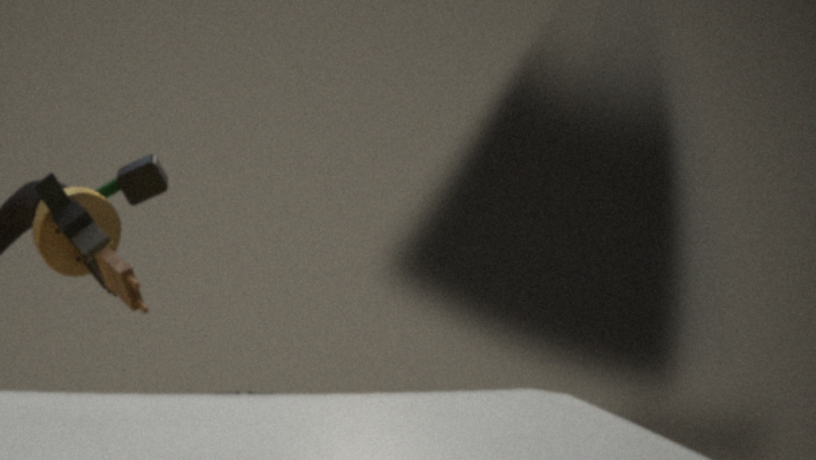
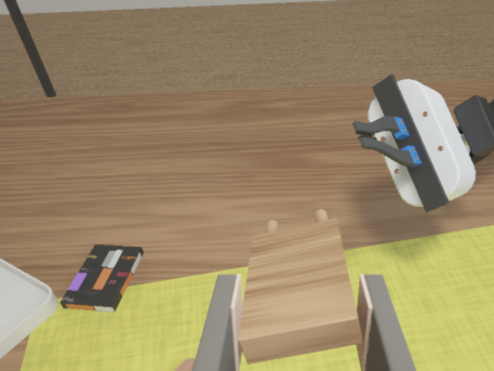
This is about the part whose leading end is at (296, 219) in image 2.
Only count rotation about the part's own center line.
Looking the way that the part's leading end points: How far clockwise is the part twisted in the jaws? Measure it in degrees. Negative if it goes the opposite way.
-14
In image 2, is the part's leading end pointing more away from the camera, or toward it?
Away
